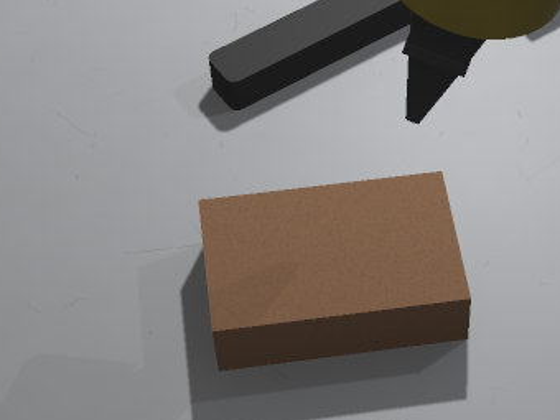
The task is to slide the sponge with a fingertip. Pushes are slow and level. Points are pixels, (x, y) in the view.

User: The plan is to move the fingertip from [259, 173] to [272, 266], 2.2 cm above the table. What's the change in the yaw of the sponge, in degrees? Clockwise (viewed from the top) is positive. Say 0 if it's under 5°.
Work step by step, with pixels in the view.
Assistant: In the view, it goes mostly down.
The center of mass is at [332, 269]. Projected to the push's height, it's at [332, 259].
The push's line passes left of the center of mass.
Pushing down, left of the center of mass, turns it counterclockwise.
Answer: -27
